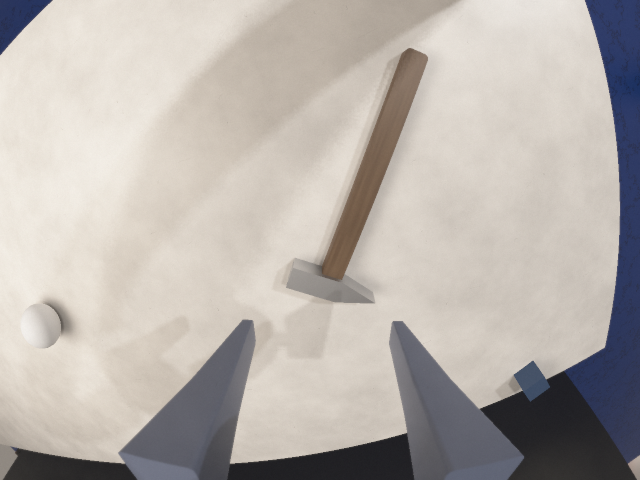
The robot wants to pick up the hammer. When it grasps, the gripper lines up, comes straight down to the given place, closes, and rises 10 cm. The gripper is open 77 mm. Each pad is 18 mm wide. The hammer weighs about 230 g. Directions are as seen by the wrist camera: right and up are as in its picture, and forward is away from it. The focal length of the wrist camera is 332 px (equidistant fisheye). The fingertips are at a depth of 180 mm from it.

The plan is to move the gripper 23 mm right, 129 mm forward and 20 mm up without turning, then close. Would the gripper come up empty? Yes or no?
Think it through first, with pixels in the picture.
Open fingertips: (304, 273) and (386, 274)
Their height above the table: -13 mm
Way in: a finger hits the hammer at (302, 284).
Answer: Yes
